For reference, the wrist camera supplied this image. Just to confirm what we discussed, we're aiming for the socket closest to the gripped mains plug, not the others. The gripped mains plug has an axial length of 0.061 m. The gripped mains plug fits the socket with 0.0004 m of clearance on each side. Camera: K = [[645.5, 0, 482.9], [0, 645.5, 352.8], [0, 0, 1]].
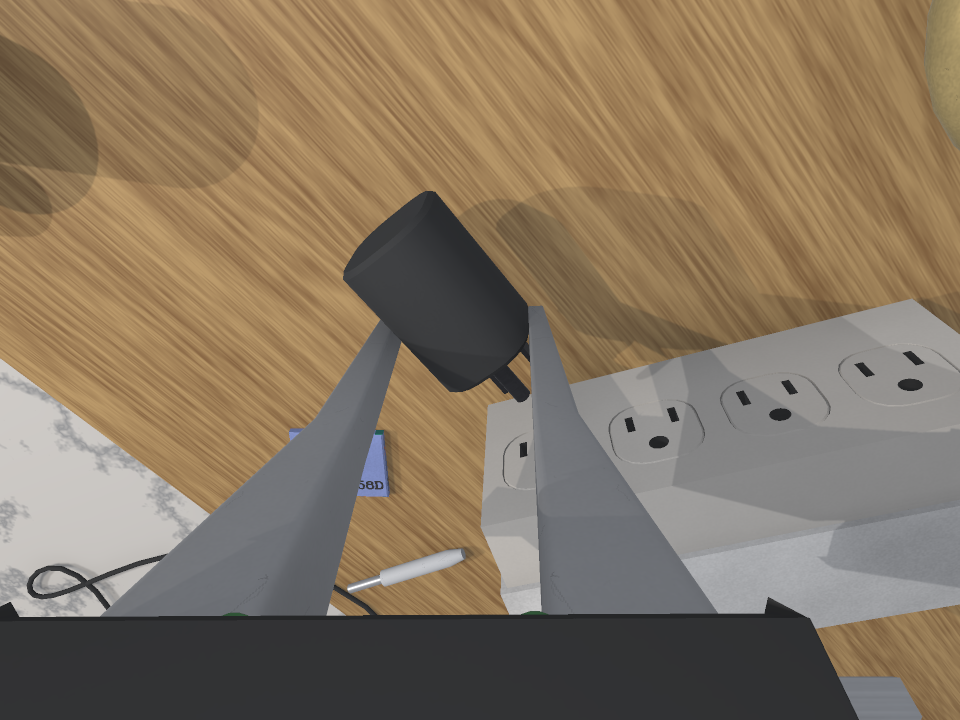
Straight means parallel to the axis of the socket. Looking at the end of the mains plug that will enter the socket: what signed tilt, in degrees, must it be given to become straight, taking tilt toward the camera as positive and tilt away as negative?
-3°
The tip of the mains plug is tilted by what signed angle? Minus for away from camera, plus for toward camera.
+3°
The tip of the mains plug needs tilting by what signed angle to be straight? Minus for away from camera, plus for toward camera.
-3°
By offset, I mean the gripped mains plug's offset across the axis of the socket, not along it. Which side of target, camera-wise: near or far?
Far.
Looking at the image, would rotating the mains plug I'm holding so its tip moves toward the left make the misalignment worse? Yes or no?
No
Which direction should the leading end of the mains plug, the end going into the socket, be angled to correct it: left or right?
left
